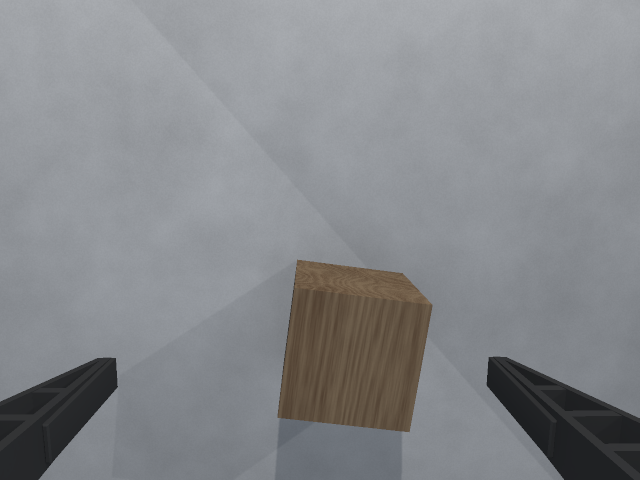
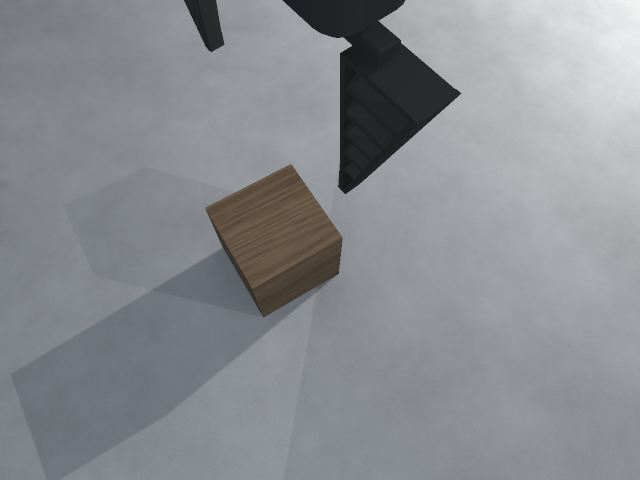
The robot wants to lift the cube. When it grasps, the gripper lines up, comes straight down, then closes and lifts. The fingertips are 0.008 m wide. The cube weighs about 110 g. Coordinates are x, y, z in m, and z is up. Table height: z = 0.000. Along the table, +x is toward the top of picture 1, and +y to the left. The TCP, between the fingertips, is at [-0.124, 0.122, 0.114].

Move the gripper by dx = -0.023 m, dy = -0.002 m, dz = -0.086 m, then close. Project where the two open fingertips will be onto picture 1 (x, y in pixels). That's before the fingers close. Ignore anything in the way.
[202, 336] and [415, 336]

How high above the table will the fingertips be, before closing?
0.028 m

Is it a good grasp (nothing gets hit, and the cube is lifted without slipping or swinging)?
Yes.
